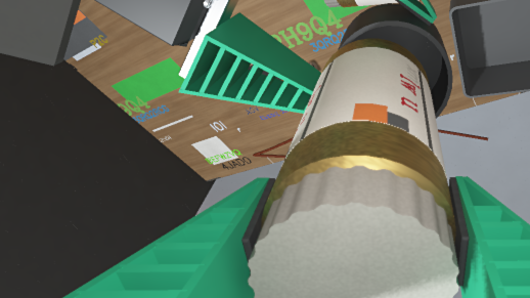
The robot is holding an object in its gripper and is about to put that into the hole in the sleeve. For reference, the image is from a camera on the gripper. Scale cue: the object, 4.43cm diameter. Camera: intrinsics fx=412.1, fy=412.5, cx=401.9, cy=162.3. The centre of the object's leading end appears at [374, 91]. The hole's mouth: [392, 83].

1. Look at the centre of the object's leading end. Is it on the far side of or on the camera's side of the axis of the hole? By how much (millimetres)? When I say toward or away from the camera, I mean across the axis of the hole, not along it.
Far side, 4.1 mm
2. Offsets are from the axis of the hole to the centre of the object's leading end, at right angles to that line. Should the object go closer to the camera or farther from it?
Closer
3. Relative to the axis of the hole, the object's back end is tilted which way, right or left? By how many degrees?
0.0 degrees
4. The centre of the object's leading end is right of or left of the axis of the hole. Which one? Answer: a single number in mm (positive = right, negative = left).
-6.8
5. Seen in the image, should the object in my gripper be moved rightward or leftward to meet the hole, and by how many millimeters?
Rightward, 6.8 mm
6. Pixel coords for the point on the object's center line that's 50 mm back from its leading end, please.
[368, 155]
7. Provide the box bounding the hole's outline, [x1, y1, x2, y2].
[335, 25, 448, 133]
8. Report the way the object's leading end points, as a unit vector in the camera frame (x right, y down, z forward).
[-0.02, -0.53, 0.85]
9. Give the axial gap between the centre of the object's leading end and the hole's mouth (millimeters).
0.2 mm
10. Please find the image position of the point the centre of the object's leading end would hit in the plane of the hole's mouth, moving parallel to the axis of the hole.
[374, 91]
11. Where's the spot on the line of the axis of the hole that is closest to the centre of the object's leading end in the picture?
[392, 83]
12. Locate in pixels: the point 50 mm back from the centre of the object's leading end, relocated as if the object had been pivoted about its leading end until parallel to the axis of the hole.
[368, 155]
